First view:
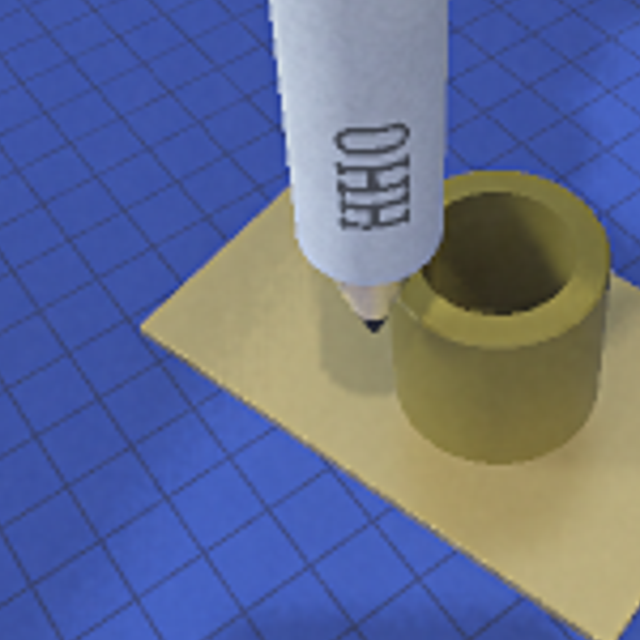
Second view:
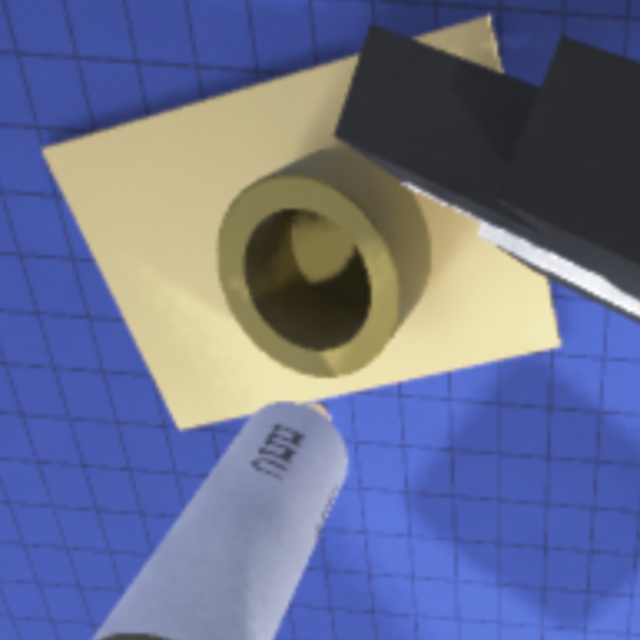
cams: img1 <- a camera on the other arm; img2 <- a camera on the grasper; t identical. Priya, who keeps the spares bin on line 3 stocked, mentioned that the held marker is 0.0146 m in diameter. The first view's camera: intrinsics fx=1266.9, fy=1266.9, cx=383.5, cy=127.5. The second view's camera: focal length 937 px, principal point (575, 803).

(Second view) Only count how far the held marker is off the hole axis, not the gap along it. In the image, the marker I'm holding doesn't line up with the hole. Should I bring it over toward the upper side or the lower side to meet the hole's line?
upper
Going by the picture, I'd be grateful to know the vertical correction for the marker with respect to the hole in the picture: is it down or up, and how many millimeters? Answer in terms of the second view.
Up, 17 mm
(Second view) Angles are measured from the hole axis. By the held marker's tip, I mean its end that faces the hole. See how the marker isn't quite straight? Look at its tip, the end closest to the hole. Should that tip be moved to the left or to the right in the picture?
Right
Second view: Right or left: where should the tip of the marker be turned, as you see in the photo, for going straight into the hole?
right
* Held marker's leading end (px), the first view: (374, 326)
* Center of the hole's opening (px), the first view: (496, 251)
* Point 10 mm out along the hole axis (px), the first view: (496, 193)
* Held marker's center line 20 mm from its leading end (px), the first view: (369, 216)
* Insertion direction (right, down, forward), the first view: [0.06, 0.70, 0.71]
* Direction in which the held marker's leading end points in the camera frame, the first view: [0.02, 0.66, 0.75]
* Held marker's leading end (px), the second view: (322, 407)
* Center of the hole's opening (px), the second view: (307, 282)
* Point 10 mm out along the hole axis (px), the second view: (286, 301)
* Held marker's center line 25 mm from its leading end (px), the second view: (285, 471)
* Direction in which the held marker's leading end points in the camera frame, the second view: [0.00, -0.67, 0.74]
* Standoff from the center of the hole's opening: 0 mm
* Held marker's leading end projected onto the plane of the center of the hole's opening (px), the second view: (322, 406)
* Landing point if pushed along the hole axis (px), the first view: (374, 327)
